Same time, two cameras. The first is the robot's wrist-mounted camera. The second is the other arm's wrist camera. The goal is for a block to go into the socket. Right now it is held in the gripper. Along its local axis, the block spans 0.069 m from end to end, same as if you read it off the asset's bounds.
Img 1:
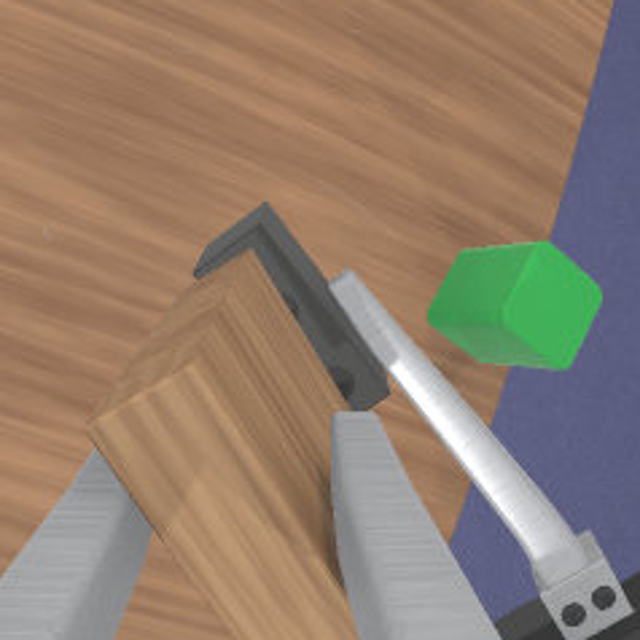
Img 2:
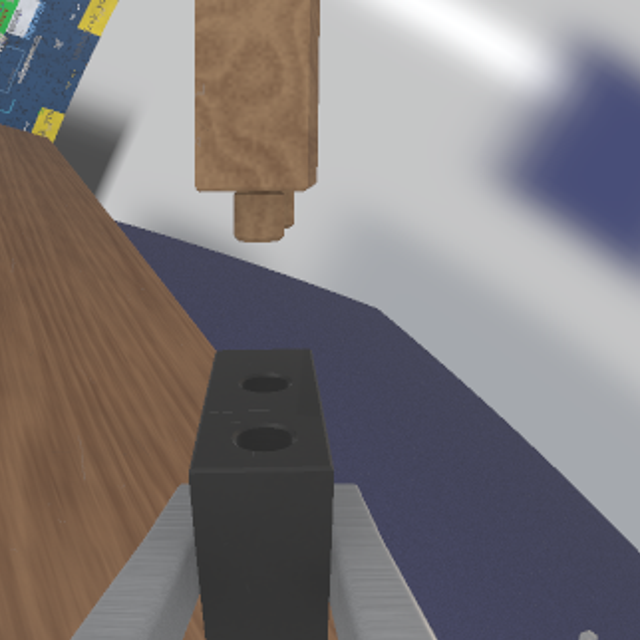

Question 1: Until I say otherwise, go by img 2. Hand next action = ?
Tilt the block's tail end 3° nearer to the camera, pivoting on its tip. Turn it 6° anticlockwise, as seen from its tail end. Move the block 0.6 mm to the left and 9.2 mm nearer to the camera. Then slide it straight in.
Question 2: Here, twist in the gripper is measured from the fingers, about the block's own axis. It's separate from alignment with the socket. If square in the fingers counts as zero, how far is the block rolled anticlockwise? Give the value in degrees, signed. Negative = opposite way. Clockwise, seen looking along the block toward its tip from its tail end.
30
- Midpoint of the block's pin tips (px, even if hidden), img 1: (276, 346)
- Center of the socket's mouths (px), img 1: (306, 349)
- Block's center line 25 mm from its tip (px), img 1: (266, 394)
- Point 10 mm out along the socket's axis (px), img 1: (306, 366)
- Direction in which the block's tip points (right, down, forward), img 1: [0.07, -0.35, 0.93]
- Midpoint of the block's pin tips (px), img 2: (266, 233)
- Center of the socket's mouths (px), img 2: (265, 406)
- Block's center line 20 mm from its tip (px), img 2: (267, 88)
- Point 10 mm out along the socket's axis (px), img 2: (263, 335)
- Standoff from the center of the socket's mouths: 21.9 mm
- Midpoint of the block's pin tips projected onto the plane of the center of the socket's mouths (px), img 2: (268, 382)
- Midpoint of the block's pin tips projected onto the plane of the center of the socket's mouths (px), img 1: (279, 310)
